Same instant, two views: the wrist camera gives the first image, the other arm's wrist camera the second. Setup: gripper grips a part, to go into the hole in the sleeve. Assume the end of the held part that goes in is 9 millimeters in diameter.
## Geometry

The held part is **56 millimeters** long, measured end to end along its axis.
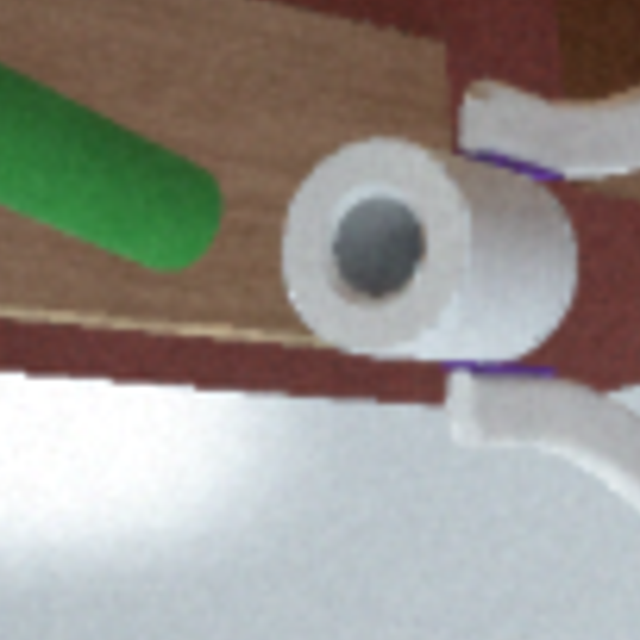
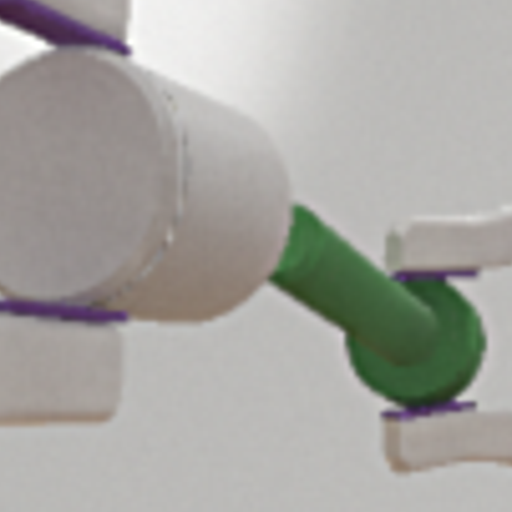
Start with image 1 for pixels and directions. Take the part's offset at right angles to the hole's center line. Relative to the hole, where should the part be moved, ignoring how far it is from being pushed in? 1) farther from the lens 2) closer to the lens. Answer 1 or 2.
2
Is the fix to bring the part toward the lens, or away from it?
Toward the lens, 2 mm.
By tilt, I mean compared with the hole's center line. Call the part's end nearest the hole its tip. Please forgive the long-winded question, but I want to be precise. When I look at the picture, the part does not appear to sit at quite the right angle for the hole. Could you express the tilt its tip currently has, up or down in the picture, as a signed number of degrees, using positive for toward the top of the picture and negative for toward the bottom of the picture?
-9.4°
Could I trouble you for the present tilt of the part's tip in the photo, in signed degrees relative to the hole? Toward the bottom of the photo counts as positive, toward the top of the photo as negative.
+9.4°
